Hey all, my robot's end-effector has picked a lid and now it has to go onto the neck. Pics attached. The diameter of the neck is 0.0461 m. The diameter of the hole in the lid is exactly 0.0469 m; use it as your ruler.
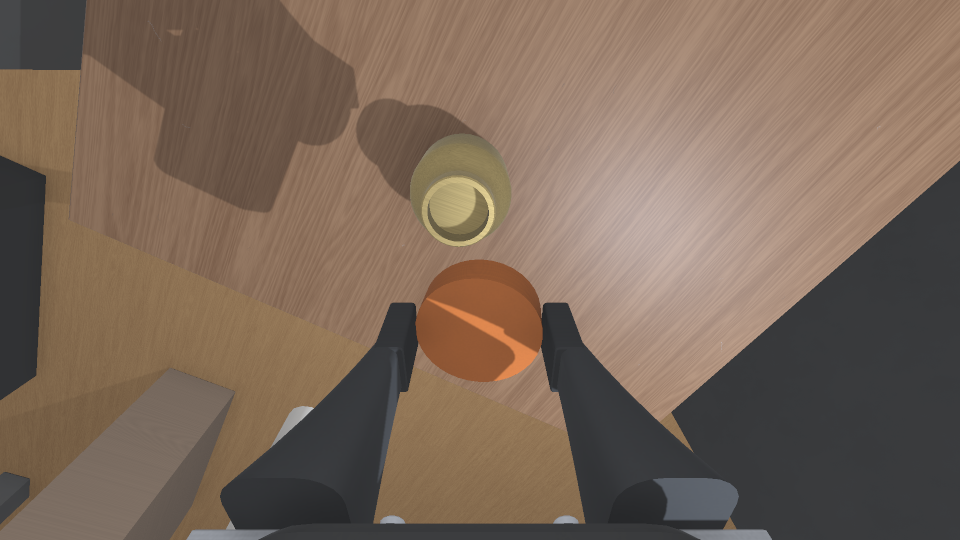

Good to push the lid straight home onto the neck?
Not yet. Swing the lid's rear end 5 degrees to the right, pivoting on its leading end. Shift the lid 15 mm to the left and 16 mm nearer to the camera. Then slide it straight on.
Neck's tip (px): (458, 213)
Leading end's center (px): (481, 311)
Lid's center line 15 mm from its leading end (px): (478, 332)
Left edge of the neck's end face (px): (422, 210)
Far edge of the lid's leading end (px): (477, 356)
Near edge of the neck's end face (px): (459, 177)
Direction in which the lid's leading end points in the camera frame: [0.09, -0.47, 0.88]
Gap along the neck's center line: 82 mm
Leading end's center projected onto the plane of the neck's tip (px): (481, 238)
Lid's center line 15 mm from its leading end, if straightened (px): (482, 332)
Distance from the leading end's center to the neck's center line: 22 mm
